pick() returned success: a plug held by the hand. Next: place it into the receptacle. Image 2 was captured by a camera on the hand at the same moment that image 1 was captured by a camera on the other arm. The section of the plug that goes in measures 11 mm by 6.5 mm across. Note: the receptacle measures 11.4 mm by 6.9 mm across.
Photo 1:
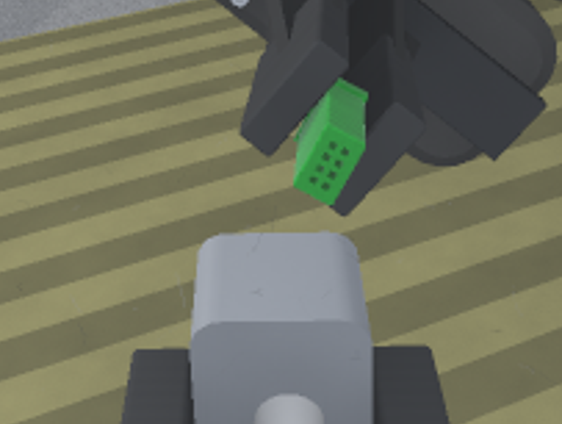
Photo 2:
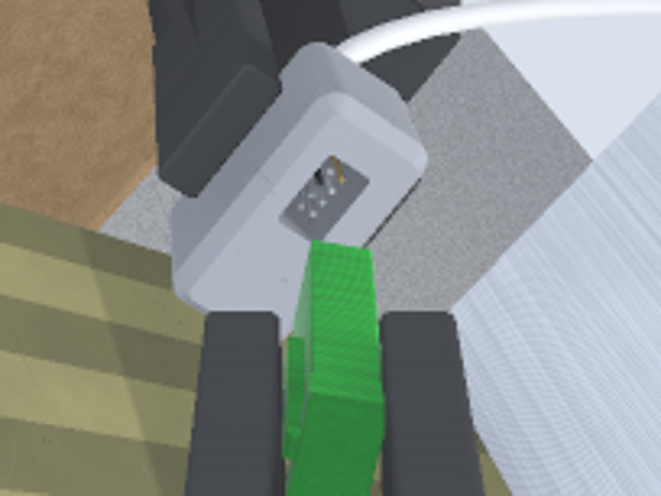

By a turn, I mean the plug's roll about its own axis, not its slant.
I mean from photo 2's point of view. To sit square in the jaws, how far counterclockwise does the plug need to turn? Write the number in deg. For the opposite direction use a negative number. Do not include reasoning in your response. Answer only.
+12
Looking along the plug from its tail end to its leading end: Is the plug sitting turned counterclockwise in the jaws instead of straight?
no
